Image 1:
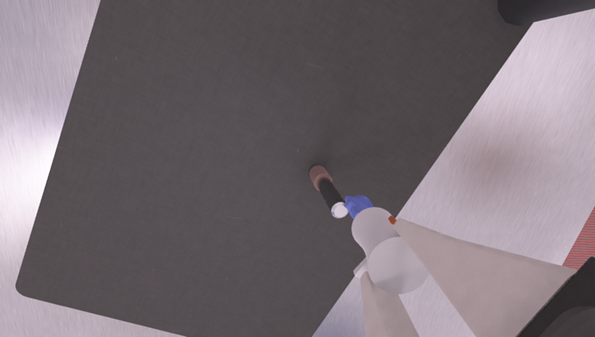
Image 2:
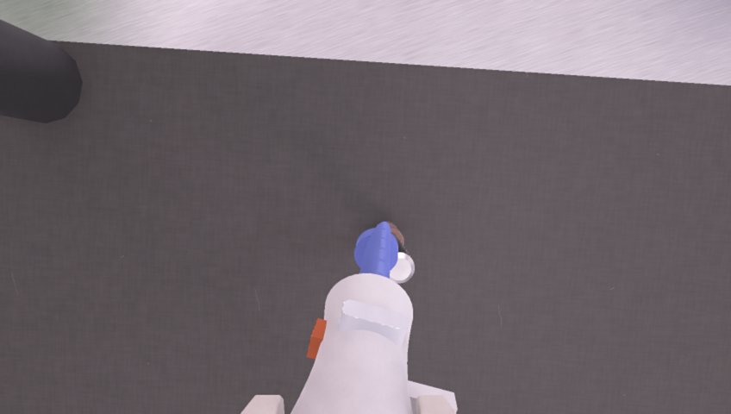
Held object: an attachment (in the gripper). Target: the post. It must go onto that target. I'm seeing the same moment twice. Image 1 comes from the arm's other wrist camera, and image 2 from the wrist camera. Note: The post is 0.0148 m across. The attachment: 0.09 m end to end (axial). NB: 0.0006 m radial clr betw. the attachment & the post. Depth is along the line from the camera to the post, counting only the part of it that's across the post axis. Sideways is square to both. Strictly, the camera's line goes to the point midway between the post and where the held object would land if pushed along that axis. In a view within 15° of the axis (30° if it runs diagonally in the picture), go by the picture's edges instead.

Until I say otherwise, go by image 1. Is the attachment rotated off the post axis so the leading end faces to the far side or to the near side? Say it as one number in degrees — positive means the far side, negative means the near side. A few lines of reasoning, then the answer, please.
If it were straight, the attachment would be seen about 35° from end-on
It's seen about 20° from end-on
Its back end leans 35 - 20 = 15° to the near side, so its leading end points to the far side
So: 15
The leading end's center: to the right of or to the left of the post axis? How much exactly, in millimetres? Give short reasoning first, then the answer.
Leading end at [359, 206], post at [340, 211]
Gap along the axis ≈ 2.5 mm
Pushed straight on, it lands at [358, 205]
Its miss has a component of 17.9 px right
Scale that way ≈ 1.23 px/mm
Offset = 17.9 / 1.23 = 14.6 mm
So: 14.6 mm right
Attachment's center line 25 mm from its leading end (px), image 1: [366, 216]
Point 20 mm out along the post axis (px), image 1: [348, 224]
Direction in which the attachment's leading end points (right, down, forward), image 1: [0.05, -0.14, 0.99]
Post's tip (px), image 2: [399, 269]
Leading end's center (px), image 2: [377, 247]
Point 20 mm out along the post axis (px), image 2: [404, 283]
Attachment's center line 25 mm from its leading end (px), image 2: [373, 276]
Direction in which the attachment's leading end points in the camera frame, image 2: [0.10, -0.31, 0.95]
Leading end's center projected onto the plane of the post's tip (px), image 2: [377, 245]
